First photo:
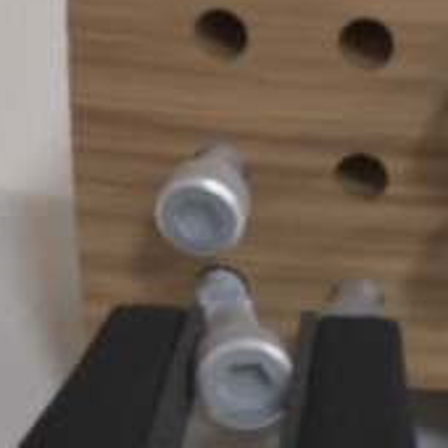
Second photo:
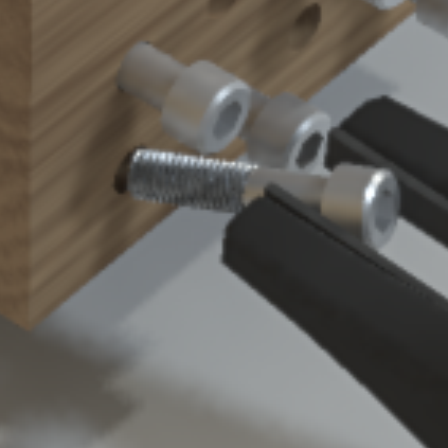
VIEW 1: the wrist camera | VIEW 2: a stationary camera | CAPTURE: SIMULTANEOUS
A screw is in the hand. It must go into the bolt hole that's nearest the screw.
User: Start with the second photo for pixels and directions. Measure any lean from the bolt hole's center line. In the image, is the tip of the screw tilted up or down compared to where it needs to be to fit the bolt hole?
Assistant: down

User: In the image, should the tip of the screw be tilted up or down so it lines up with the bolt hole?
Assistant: up

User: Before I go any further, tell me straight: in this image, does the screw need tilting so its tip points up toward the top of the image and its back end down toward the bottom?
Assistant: Yes
